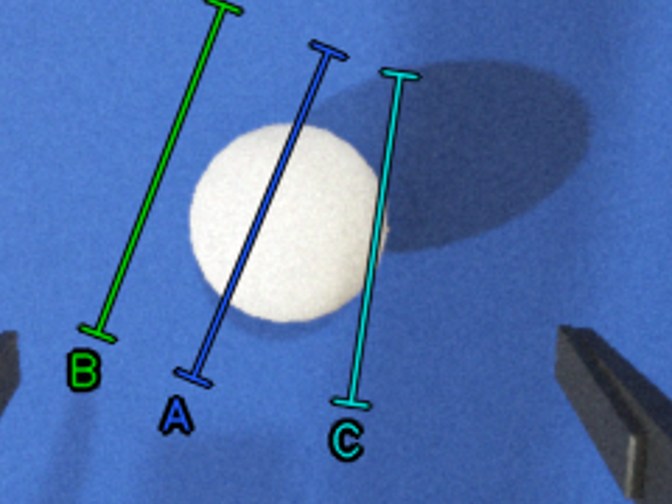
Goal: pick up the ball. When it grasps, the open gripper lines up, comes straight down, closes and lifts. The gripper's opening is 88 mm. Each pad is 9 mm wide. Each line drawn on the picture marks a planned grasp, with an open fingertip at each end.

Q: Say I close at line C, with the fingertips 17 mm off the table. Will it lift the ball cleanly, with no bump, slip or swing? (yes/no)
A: no
